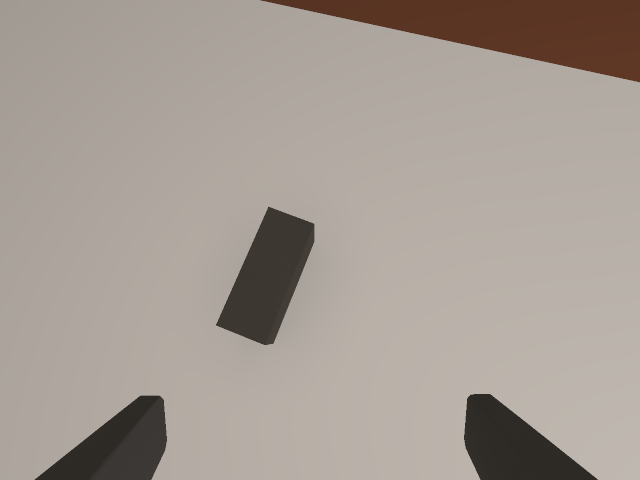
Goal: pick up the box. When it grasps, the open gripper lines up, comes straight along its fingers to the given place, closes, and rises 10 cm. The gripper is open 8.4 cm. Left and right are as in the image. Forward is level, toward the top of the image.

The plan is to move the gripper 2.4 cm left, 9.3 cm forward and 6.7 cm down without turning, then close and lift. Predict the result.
It slips out as the fingers close.

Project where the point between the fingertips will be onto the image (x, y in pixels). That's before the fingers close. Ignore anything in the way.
[270, 194]

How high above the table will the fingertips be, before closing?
2.7 cm

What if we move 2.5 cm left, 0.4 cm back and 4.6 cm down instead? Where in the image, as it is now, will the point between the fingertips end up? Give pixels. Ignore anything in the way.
[252, 405]

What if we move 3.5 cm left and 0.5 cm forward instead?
[193, 400]
